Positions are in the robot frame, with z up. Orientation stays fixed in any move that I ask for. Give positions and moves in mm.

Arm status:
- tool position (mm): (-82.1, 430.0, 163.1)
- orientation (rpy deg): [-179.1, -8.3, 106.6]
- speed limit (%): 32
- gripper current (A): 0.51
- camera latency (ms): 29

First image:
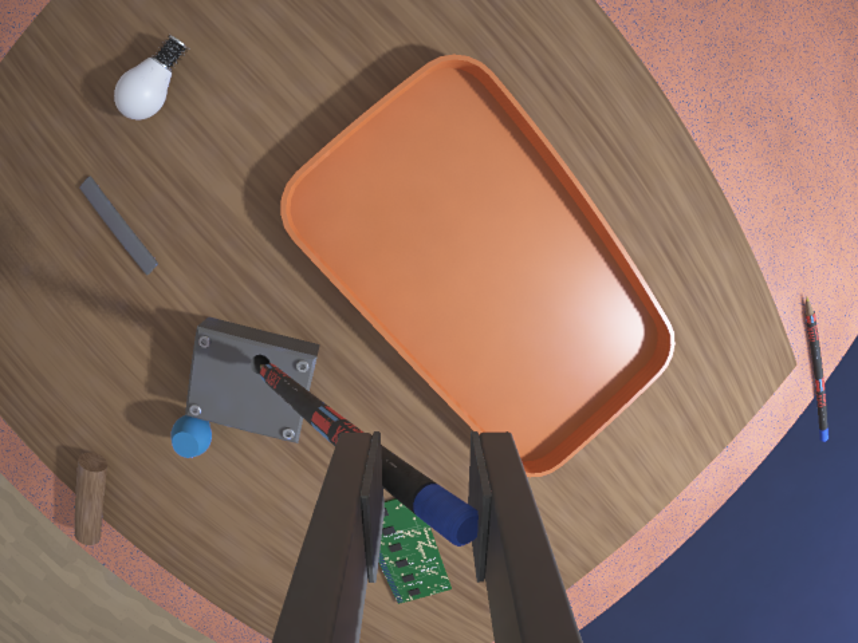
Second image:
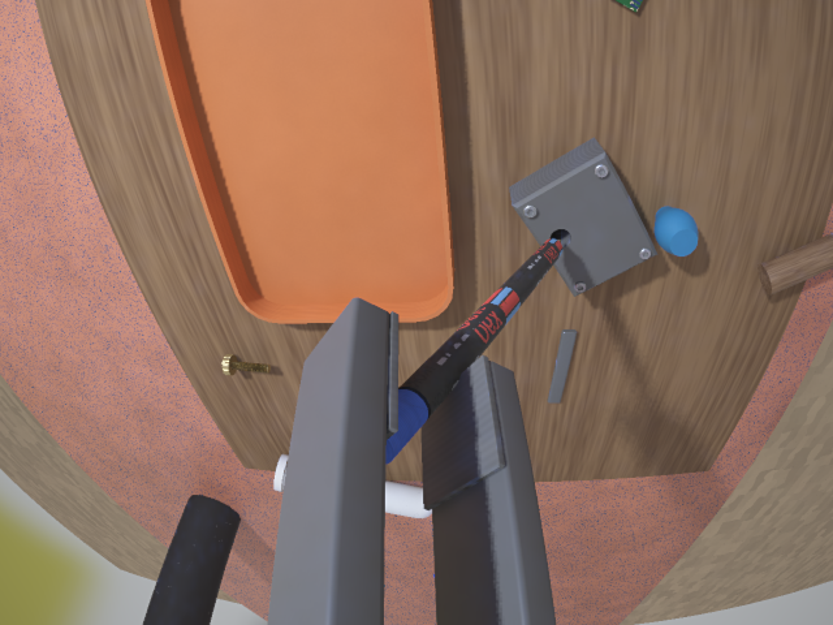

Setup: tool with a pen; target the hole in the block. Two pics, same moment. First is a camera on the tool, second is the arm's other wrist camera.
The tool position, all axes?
(-82.1, 430.0, 163.1)
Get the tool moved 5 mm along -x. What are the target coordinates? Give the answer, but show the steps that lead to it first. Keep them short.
Now at (-82.1, 430.0, 163.1)
Move by (-5.0, 0.0, 0.0)
x: -82.1 - 5.0 = -87.1
y: 430.0 + 0.0 = 430.0
z: 163.1 + 0.0 = 163.1
=> (-87.1, 430.0, 163.1)
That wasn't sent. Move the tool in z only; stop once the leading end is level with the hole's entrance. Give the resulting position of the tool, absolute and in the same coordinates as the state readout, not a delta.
(-82.1, 430.0, 161.2)
